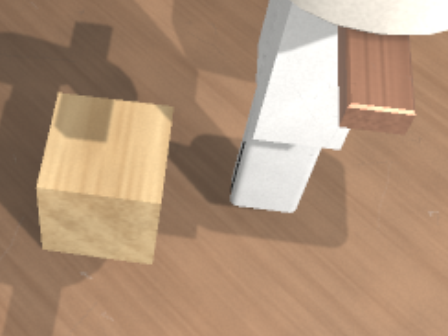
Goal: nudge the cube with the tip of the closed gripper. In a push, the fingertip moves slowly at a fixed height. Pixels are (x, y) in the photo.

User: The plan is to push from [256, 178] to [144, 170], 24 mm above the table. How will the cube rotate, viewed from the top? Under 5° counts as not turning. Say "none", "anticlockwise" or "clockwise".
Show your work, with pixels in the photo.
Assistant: In the photo, it goes mostly left.
The center of mass is at [106, 180]. Projected to the push's height, it's at [106, 169].
The push's line passes through the center of mass.
Pushing left, through the center of mass, slides it with almost no turn.
Answer: none
